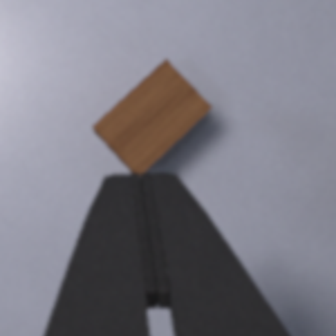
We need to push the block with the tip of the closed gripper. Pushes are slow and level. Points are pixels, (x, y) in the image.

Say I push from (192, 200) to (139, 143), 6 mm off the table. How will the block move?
It slides, and turns clockwise by about 25° (seen from above).
